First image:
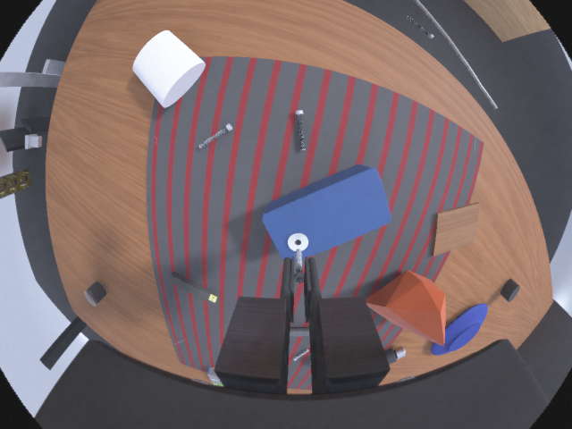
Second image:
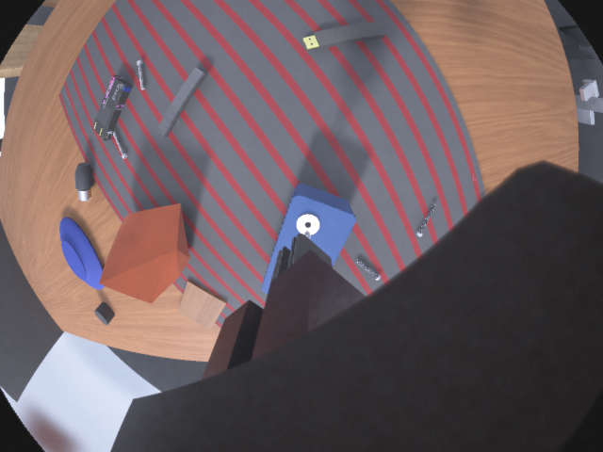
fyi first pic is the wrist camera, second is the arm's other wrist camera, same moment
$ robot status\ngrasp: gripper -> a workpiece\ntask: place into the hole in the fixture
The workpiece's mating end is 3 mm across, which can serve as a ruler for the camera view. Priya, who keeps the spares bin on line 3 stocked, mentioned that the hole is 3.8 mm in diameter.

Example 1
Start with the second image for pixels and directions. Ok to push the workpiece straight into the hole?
Yes. It's lined up and straight, so guide it straight in.
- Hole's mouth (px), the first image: (298,242)
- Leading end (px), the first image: (298,250)
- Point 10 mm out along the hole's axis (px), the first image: (298,250)
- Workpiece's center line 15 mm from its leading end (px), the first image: (299,266)
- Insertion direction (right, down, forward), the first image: [0.04, -0.33, 0.94]
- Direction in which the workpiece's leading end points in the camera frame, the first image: [0.04, -0.33, 0.94]
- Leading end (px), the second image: (307,233)
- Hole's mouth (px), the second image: (308,224)
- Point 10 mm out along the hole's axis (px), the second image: (307,233)
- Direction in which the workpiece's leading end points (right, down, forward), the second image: [0.06, -0.42, 0.90]
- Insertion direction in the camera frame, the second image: [0.05, -0.42, 0.91]
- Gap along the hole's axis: 9.6 mm
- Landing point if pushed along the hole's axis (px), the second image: (307,225)
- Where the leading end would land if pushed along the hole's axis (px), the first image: (298,242)
